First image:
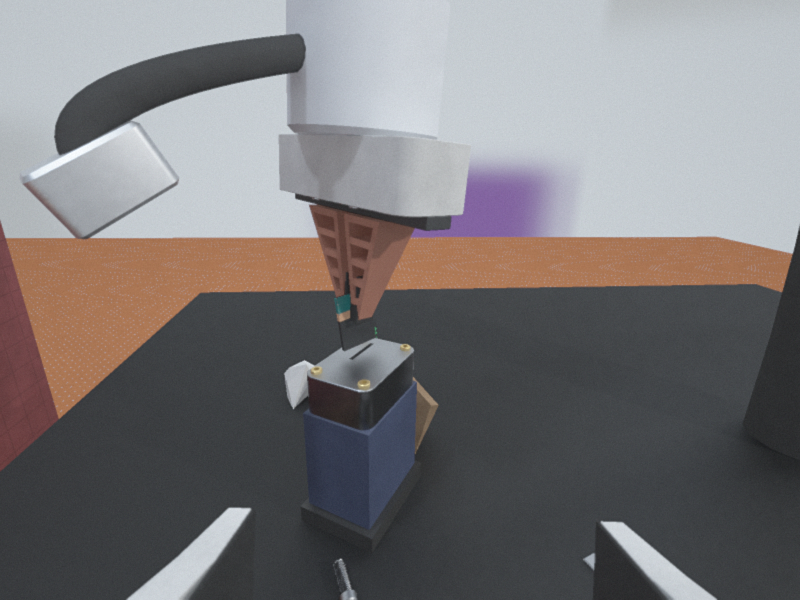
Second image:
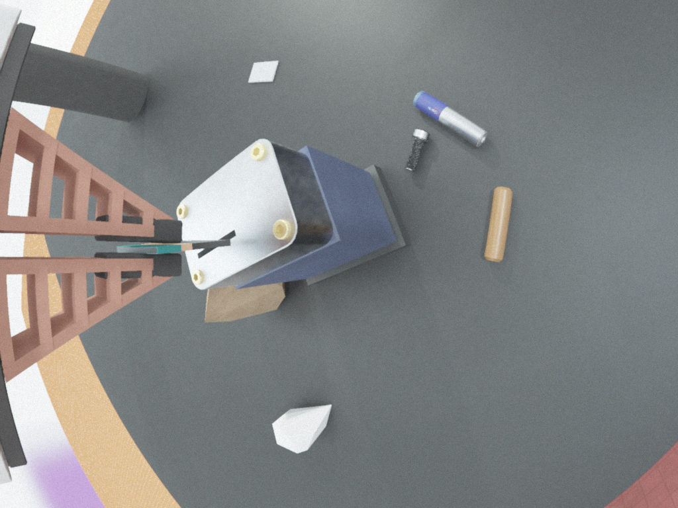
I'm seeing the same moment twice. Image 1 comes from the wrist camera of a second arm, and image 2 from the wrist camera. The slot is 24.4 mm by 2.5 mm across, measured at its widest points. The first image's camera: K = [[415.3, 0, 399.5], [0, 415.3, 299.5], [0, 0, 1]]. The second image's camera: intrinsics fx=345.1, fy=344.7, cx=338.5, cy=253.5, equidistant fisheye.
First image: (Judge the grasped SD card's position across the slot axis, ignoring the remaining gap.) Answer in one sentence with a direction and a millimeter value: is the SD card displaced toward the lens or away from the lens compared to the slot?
It is displaced 1.7 mm toward the lens.
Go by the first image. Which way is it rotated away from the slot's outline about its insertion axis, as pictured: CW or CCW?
CW
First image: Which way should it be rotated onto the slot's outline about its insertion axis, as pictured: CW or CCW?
CCW
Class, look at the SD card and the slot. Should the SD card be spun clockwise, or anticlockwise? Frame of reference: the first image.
anticlockwise
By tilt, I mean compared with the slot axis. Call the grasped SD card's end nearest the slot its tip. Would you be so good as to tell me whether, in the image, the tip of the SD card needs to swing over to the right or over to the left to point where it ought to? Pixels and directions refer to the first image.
It needs to swing 6° over to the left.
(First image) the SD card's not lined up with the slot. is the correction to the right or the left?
to the right
